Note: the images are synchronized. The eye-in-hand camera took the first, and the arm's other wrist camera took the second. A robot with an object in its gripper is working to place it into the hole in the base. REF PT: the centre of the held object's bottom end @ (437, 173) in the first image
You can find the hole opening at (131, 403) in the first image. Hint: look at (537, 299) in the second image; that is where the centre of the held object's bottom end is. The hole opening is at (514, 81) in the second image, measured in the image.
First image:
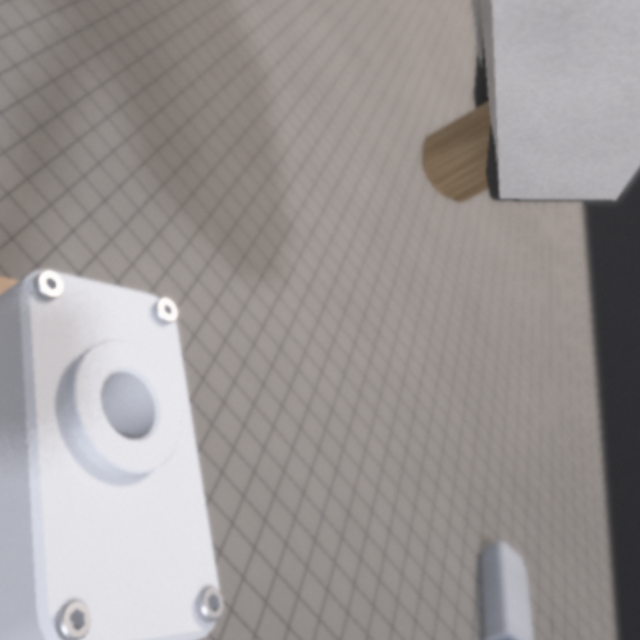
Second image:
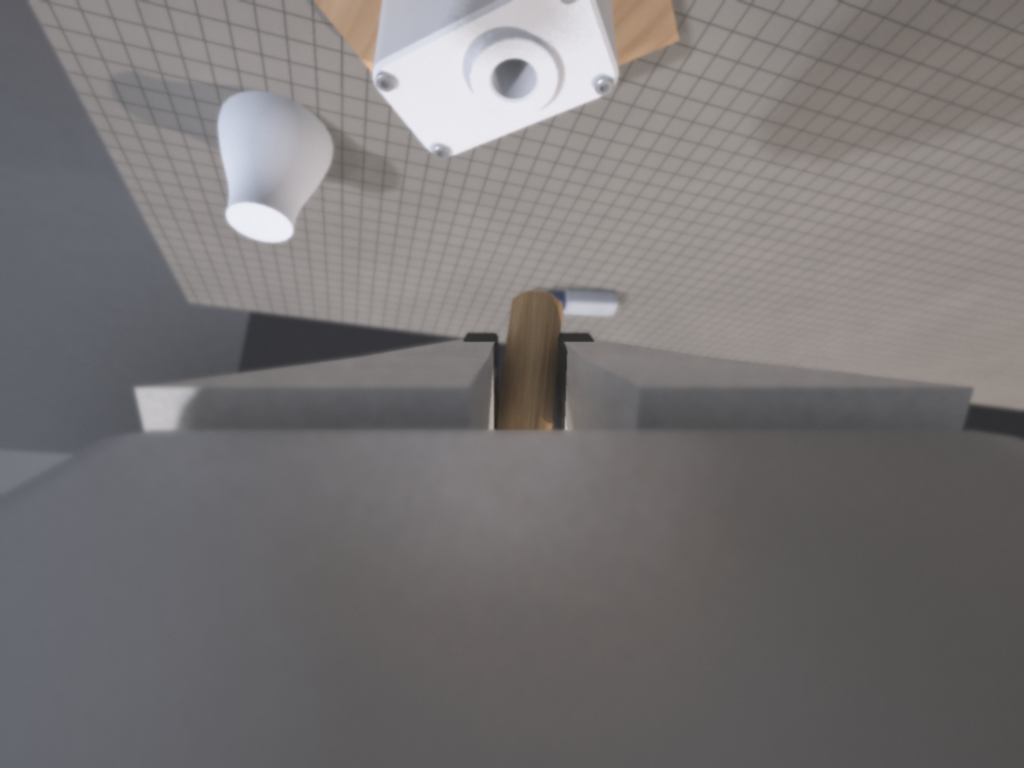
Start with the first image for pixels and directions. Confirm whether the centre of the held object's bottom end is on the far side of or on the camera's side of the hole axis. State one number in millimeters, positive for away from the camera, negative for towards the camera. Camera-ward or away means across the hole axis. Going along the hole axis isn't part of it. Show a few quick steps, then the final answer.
The first image: tip at (437, 173), hole at (131, 403)
The second image: tip at (537, 299), hole at (514, 81)
Let g be the gap along the axis, d the offset away from the first image's camera, and s the offset downward in the first image
s ≈ -7.6 mm
In the first image it looks 62.0 mm out along the axis: 0.73 g + 0.68 d + 0.02 s = 62.0
In the second image it looks 5.9 mm across the axis (right is positive): 0.82 d - 0.58 s = 5.9
Solving: g = 83.4 mm, d = 1.8 mm
Final answer: 1.8
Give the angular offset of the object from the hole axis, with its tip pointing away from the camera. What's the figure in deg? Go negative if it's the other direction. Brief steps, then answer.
If it were straight, the object would be seen about 71° from end-on
It's seen about 65° from end-on
Its back end leans 71 - 65 = 6° towards the camera, so its tip points away from the camera
Final answer: 6
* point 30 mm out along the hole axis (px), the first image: (234, 342)
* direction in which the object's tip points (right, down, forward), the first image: [-0.76, 0.46, 0.47]
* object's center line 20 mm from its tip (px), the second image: (529, 370)
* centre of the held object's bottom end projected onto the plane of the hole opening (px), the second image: (533, 66)
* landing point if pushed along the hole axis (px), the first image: (119, 367)
